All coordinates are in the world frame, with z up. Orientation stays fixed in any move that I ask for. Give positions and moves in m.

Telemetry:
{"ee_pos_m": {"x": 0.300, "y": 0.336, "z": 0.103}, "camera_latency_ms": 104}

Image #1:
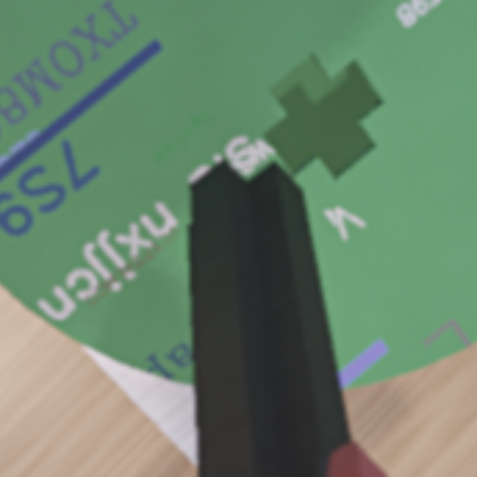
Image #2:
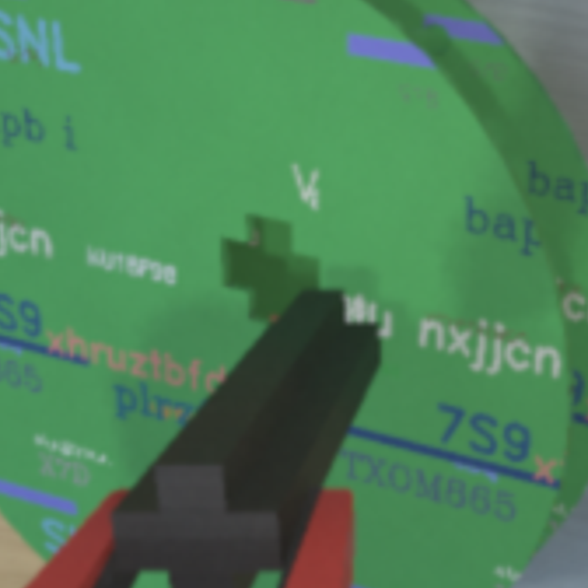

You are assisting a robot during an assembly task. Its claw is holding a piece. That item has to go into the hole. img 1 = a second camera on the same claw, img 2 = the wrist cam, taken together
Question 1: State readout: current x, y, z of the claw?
{"x": 0.300, "y": 0.336, "z": 0.103}
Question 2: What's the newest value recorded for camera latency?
104 ms
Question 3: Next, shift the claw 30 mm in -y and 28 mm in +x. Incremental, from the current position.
{"x": 0.028, "y": -0.030, "z": 0.000}
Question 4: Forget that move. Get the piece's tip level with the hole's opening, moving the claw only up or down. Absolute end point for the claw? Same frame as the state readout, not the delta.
{"x": 0.300, "y": 0.336, "z": 0.089}
